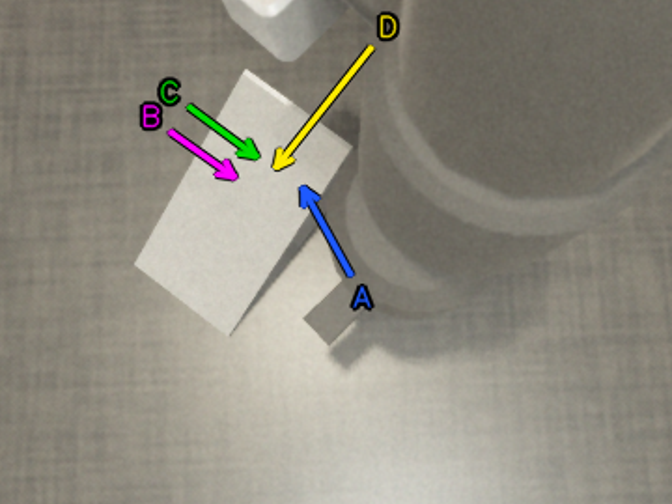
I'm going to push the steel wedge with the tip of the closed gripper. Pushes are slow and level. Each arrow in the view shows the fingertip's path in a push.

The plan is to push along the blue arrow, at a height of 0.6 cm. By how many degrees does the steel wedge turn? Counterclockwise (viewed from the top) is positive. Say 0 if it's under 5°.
11
